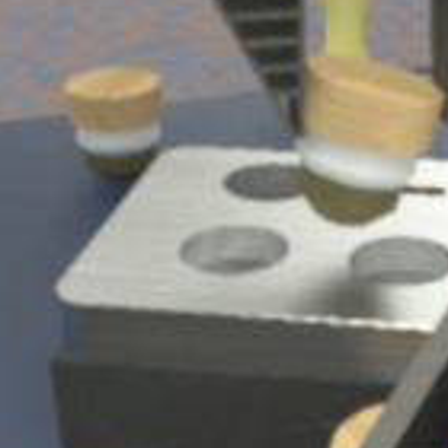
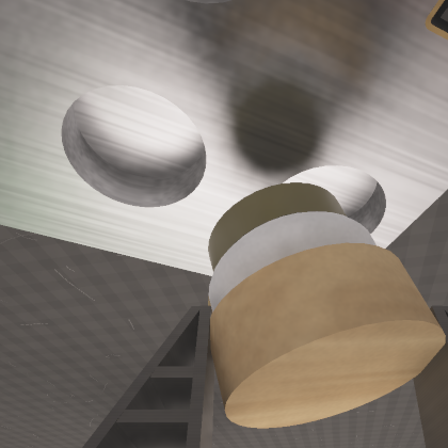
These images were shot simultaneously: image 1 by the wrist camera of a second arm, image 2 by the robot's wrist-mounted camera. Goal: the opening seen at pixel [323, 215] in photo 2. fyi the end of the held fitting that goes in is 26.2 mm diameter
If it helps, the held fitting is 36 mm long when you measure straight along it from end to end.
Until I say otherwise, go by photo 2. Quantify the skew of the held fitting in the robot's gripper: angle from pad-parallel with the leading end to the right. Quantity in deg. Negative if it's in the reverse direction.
-14
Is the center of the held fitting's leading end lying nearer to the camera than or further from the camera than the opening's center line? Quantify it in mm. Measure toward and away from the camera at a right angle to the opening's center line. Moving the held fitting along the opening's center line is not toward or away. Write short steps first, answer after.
Photo 2: leading end at [267, 217], opening at [323, 215]
Photo 1: leading end at [341, 215], opening at [403, 259]
Let g be the gap along the axis, d the offset away from photo 2's camera, and s the offset to the right in photo 2
s ≈ -11.8 mm
In photo 2 it looks -1.7 mm out along the axis: 0.71 g + 0.7 d + 0.06 s = -1.7
In photo 1 it looks 10.9 mm out along the axis: 0.89 g - 0.41 d + 0.2 s = 10.9
Solving: g = 9.7 mm, d = -11.3 mm
Answer: 11.3 mm nearer
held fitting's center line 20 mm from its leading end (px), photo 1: [360, 140]
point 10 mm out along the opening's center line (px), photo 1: [404, 223]
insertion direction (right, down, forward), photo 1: [-0.02, 0.89, 0.46]
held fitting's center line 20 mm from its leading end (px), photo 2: [300, 298]
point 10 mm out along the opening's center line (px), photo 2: [328, 248]
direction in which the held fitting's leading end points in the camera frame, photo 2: [-0.25, -0.80, 0.55]
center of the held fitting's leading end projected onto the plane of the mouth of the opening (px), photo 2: [265, 184]
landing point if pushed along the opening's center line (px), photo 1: [341, 250]
